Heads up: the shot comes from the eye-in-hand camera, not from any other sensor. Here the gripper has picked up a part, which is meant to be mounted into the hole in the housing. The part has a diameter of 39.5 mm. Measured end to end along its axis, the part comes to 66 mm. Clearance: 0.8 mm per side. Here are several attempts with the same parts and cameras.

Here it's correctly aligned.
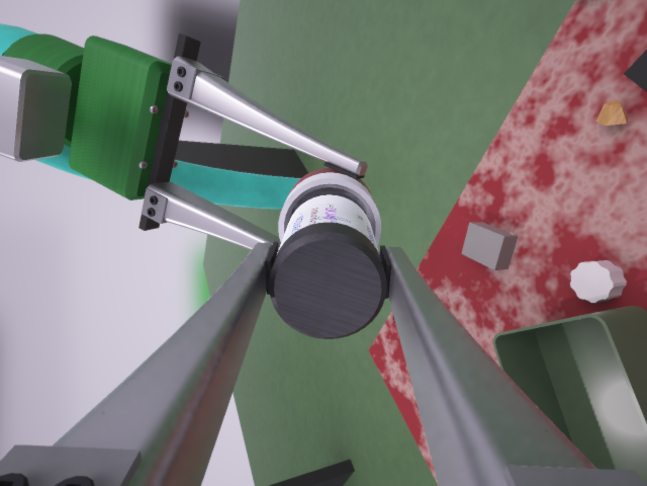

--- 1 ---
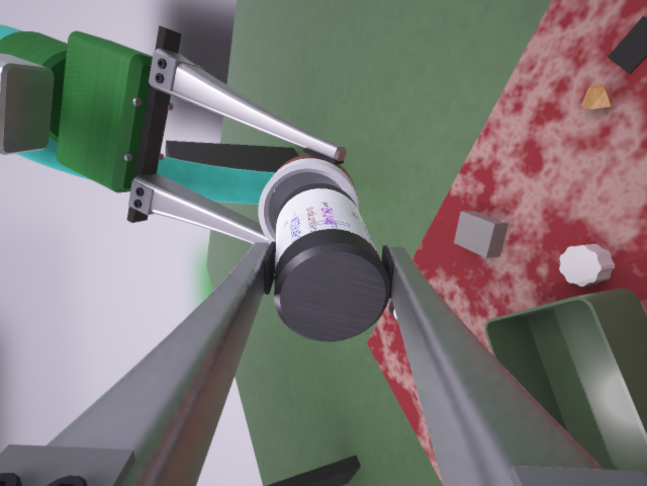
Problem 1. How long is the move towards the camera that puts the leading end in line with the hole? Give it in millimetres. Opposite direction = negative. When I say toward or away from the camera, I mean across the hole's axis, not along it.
+0.7
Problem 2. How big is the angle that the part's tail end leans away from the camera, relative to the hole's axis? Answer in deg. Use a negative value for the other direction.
+5

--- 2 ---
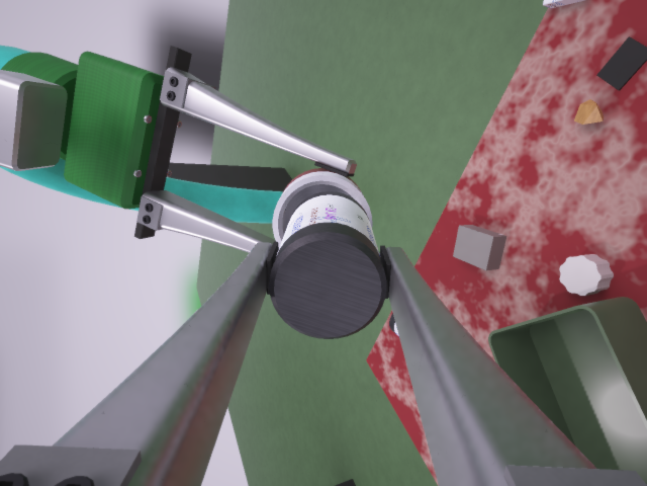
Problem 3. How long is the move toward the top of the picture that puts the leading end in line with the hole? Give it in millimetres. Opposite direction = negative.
+0.5
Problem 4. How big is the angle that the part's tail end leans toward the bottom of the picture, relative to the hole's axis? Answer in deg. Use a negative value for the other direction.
+3
